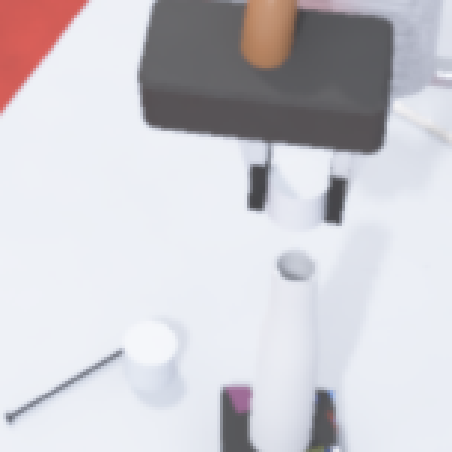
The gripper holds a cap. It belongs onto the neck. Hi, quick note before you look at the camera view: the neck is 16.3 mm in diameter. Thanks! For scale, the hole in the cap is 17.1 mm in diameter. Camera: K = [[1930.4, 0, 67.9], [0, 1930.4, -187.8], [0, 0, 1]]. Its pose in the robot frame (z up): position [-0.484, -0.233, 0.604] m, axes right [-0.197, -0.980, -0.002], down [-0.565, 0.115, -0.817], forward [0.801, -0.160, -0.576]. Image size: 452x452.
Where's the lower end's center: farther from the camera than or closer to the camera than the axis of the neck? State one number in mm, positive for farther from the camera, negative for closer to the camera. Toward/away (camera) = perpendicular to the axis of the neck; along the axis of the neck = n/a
10.3

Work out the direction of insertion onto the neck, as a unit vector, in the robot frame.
[0.00, 0.00, -1.00]

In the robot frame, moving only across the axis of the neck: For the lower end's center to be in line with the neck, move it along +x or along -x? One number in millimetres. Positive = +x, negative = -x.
-10.3

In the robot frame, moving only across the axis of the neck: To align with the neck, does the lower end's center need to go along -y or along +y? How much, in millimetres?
+y, 1.9 mm

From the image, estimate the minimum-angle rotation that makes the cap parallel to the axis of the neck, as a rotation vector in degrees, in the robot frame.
[0, 0, 0]

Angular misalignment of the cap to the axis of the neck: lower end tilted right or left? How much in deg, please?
0°
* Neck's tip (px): [296, 266]
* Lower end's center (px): [295, 210]
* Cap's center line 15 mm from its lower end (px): [298, 178]
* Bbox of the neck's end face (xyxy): [272, 248, 320, 284]
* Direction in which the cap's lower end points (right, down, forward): [0.00, 0.82, 0.58]
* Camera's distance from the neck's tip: 67.4 cm
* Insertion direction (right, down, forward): [0.00, 0.82, 0.58]
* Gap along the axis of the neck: 16.0 mm
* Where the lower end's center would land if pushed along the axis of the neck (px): [292, 242]
